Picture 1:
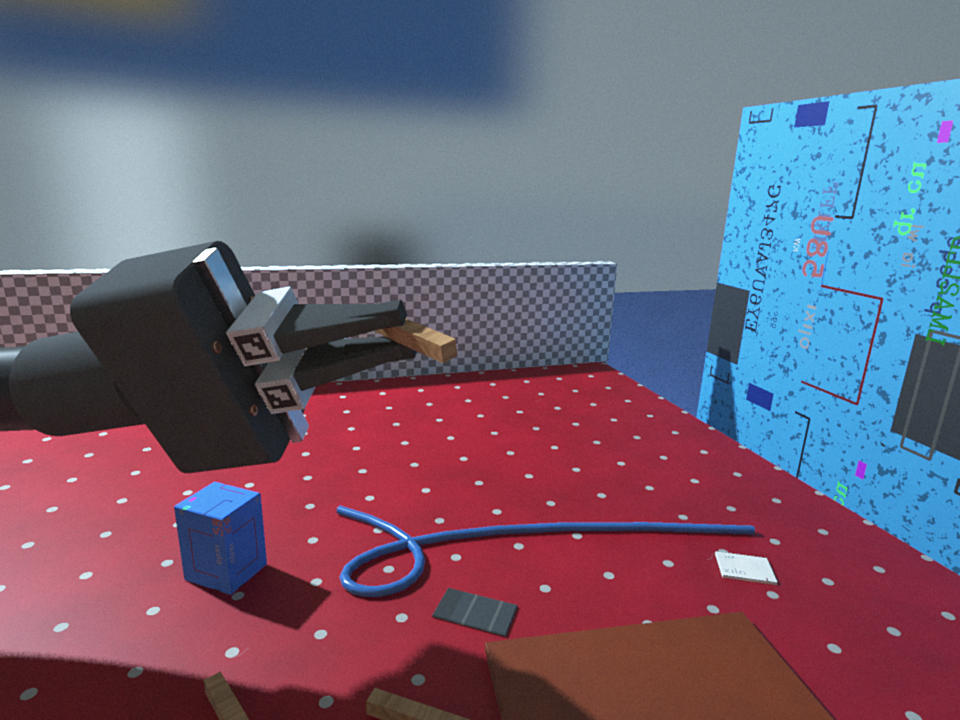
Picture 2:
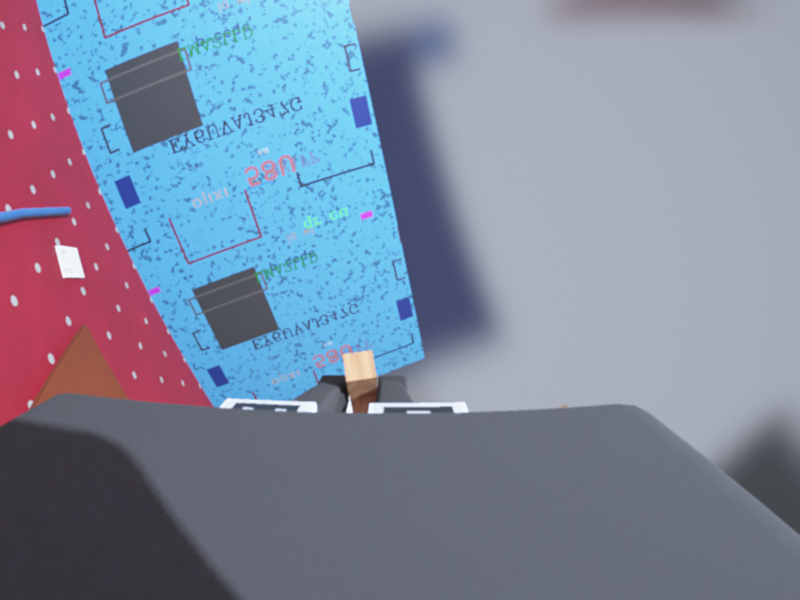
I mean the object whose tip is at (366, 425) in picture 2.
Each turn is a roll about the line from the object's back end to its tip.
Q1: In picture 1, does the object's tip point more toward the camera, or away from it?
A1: Toward

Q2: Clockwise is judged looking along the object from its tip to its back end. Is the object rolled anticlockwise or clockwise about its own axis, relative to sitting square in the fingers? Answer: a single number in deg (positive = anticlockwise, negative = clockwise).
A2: -10.1
